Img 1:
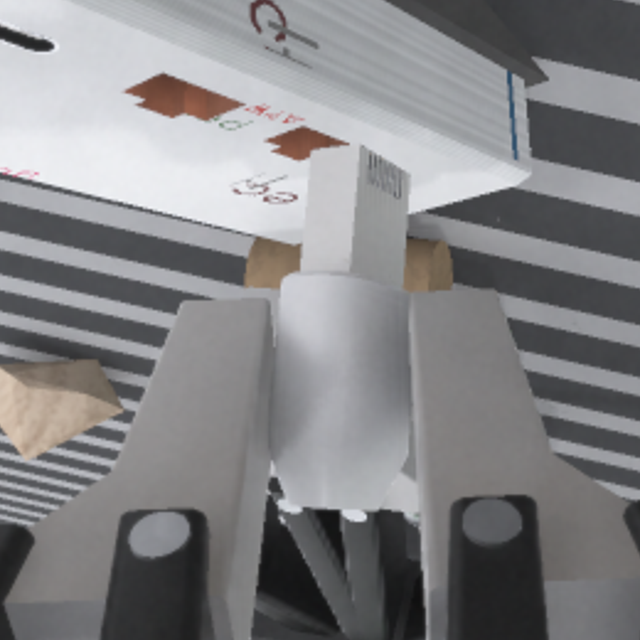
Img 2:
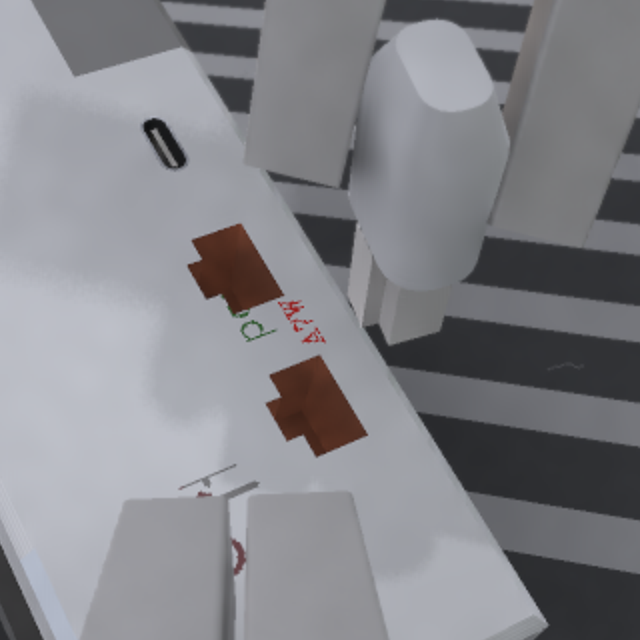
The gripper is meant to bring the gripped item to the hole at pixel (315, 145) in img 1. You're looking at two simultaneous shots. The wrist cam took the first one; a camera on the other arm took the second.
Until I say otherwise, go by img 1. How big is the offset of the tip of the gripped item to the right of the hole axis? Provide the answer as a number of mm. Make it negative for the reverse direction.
5.7
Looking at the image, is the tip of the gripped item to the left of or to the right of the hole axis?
right
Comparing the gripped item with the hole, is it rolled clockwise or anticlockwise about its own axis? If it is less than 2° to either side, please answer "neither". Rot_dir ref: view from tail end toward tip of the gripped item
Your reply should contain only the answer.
clockwise
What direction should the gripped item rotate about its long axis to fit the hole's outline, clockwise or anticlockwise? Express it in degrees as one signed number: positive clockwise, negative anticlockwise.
-9
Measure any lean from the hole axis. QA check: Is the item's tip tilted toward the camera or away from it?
The tip is tilted 2° toward the camera.
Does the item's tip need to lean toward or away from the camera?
It needs to lean away from the camera.
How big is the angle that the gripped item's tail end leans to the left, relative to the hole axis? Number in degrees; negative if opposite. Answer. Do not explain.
6
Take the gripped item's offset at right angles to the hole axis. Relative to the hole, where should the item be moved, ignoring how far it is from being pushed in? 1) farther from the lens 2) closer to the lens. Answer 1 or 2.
1
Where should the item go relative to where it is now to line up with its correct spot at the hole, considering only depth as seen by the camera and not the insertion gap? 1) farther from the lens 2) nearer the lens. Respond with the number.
1
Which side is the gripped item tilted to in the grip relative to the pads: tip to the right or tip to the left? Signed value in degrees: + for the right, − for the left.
6
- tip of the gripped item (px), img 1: (362, 161)
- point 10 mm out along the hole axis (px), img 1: (317, 218)
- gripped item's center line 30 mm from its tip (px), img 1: (341, 420)
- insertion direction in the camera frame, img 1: [-0.04, -0.96, 0.27]
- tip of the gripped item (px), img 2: (396, 300)
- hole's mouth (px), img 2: (318, 404)
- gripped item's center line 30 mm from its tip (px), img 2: (430, 133)
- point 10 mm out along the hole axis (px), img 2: (332, 363)
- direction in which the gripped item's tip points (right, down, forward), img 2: [-0.04, 0.45, 0.89]
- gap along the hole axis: 7.0 mm
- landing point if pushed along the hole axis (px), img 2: (384, 330)
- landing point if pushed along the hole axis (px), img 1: (360, 105)
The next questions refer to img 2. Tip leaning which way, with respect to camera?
Away from the camera.
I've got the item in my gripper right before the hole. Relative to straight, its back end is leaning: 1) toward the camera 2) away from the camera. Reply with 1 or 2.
1
